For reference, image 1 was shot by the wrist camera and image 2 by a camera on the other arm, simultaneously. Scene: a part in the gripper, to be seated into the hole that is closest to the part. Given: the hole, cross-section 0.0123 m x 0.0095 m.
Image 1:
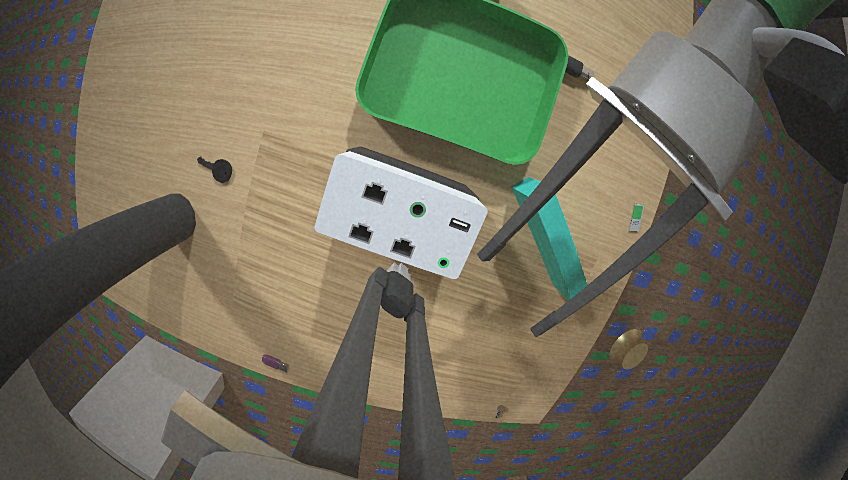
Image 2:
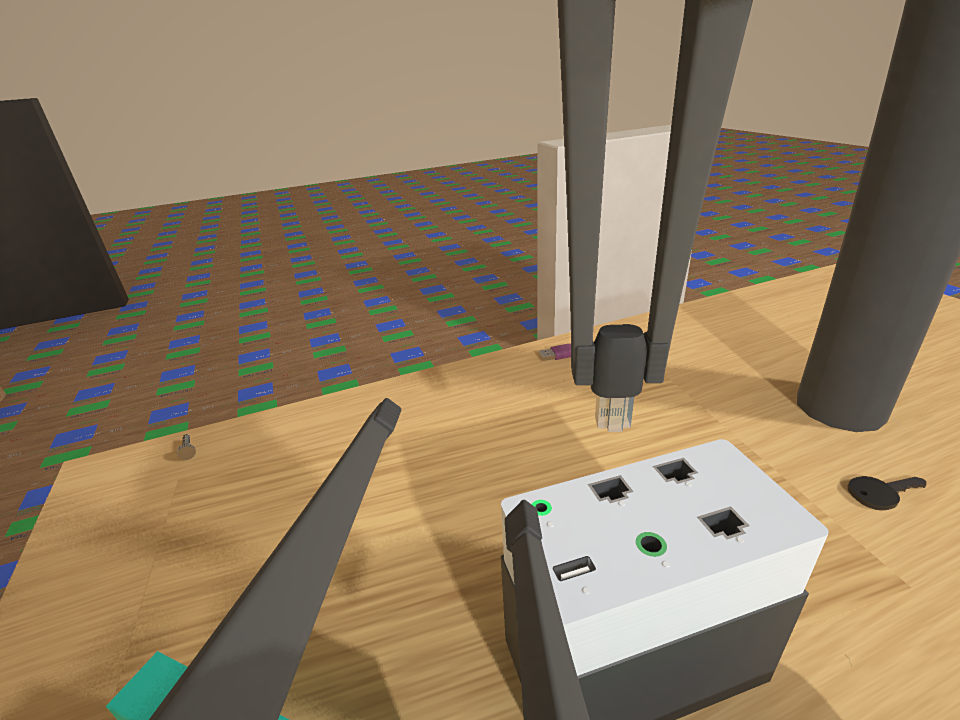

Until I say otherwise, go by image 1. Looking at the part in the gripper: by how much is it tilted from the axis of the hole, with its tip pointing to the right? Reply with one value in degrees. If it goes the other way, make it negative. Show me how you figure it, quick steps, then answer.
Tip at (398, 272)
30 mm back along its center line: (396, 298)
If it were straight, that would be at (396, 298)
The difference has a component of 0.0 px to the right
At about 2.1 px/mm, that's 0.0 / 2.1 = 0.0 mm
Its tail end leans asin(0.0 / 30) = 0° that way
=> 0
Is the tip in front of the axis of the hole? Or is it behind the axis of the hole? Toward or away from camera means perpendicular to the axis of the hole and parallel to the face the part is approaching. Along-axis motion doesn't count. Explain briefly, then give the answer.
Image 1: tip at (398, 272), hole at (402, 248)
Image 2: tip at (612, 422), hole at (610, 488)
Let g be the gap along the axis, d the offset away from image 1's camera, and s the offset to the right in image 1
s ≈ -1.3 mm
In image 1 it looks 13.4 mm out along the axis: 0.36 g + 0.93 d + 0.01 s = 13.4
In image 2 it looks 23.0 mm out along the axis: 0.71 g + 0.47 d - 0.53 s = 23.0
Solving: g = 29.4 mm, d = 3.0 mm
=> behind
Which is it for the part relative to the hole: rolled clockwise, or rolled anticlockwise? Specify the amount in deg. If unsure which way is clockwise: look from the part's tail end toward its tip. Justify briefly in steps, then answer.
Across its tip, its midline runs from (390, 266) to (406, 278)
Matched to the hole, that would run from (388, 268) to (408, 275)
So it's rolled about 19° clockwise
=> clockwise, 19°
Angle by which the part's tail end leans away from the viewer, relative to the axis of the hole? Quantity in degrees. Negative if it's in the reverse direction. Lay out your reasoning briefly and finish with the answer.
Tip at (398, 272)
30 mm back along its center line: (396, 298)
If it were straight, that would be at (396, 298)
The difference has a component of 0.0 px toward the viewer
At about 1.8 px/mm, that's 0.0 / 1.8 = 0.0 mm
Its tail end leans asin(0.0 / 30) = 0° that way
=> 0
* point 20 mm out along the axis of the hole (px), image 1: (401, 260)
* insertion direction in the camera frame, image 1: [0.00, -0.29, 0.96]
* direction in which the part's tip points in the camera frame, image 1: [0.00, -0.29, 0.96]
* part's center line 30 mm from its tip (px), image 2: (619, 351)
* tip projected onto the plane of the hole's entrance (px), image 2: (606, 481)
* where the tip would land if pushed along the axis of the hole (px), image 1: (400, 253)
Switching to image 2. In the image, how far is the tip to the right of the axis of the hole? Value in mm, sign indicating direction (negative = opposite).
-1.5
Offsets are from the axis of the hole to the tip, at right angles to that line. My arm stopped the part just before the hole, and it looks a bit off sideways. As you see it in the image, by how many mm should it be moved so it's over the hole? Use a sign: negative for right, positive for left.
-1.5 mm
